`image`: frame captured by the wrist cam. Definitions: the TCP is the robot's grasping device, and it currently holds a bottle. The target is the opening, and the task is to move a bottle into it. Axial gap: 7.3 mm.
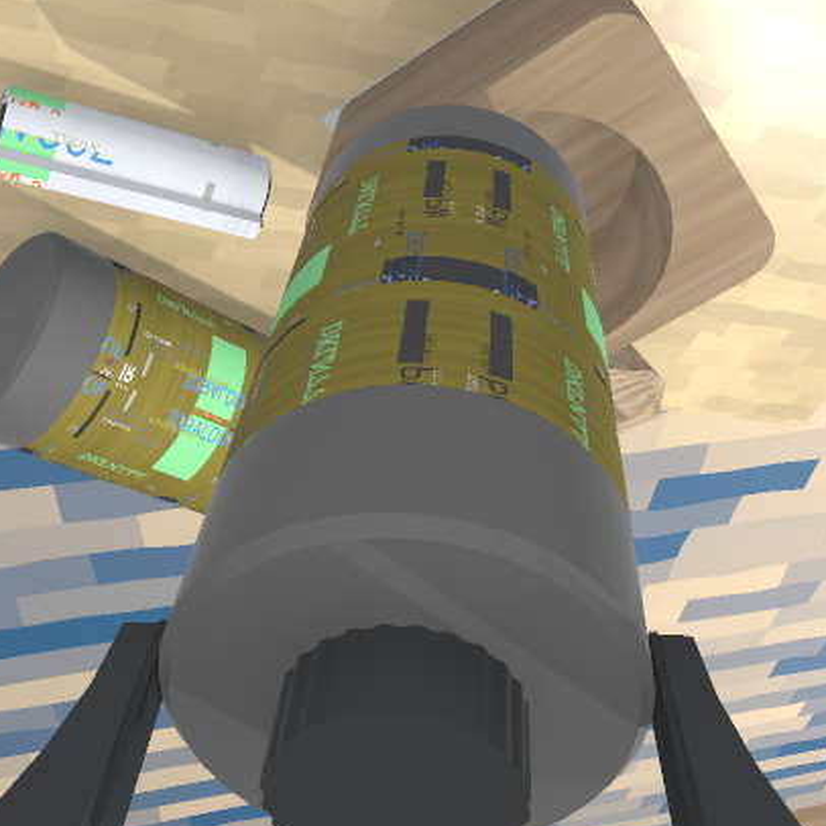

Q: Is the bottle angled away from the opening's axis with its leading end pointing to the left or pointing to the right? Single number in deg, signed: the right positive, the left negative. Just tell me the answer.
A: 3

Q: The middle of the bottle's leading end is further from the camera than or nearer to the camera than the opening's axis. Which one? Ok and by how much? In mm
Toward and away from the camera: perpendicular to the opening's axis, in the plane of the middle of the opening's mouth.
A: Nearer, 8.7 mm

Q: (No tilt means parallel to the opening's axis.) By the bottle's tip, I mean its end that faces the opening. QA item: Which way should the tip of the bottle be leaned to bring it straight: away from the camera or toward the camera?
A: The tip should be leaned 3° away from the camera.
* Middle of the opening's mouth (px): (537, 239)
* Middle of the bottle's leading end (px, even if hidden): (450, 226)
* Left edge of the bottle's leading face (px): (327, 233)
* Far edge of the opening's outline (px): (544, 353)
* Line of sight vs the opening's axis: 26°
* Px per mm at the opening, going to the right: 4.0
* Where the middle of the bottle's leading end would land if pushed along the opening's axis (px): (451, 214)
